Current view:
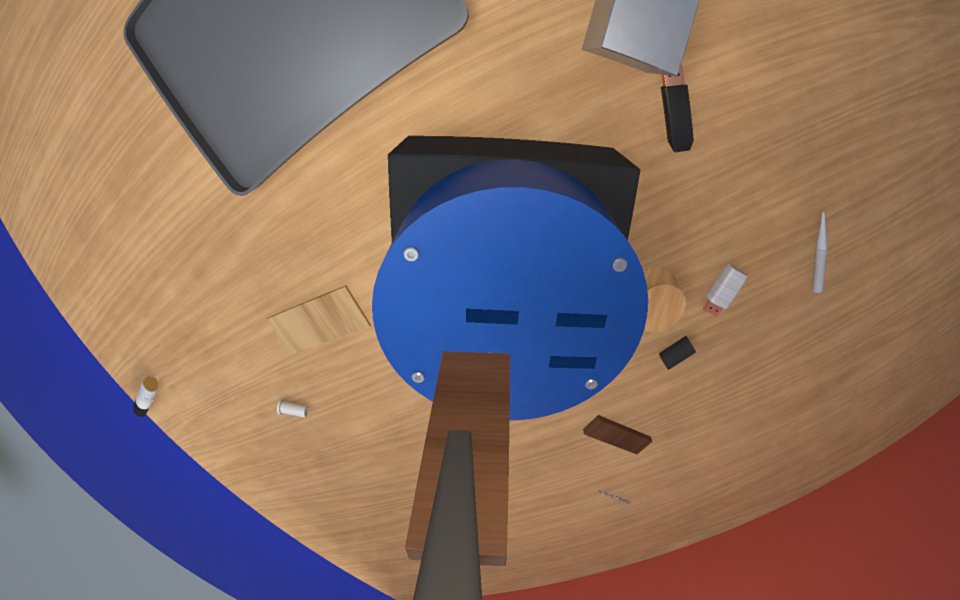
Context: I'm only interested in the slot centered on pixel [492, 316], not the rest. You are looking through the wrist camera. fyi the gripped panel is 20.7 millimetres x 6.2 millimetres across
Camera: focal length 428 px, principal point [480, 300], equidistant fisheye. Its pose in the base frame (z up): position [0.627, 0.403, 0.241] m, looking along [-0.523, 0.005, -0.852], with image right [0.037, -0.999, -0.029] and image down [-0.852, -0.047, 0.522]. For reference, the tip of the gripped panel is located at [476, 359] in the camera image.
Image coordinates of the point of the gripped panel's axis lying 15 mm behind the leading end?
[473, 393]
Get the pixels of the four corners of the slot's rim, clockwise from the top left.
[466, 308], [519, 310], [517, 324], [465, 322]
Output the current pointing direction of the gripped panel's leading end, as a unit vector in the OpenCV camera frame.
[0.06, -0.53, 0.84]
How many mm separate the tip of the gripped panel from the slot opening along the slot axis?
40.5 mm
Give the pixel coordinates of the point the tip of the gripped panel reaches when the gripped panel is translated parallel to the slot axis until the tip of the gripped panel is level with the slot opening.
[480, 293]
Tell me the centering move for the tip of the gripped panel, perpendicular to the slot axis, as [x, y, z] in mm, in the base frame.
[-10.7, -5.2, 0.0]
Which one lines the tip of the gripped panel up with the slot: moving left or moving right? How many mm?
5.0 mm right
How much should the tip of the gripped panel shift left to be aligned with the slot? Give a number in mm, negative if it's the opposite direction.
-5.0
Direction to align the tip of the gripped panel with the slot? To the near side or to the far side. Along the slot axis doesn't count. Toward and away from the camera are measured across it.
Far side
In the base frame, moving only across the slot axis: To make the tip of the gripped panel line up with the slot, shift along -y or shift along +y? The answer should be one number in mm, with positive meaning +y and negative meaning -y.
-5.2
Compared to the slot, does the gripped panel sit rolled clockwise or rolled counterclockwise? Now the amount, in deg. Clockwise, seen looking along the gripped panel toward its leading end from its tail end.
2 deg counterclockwise
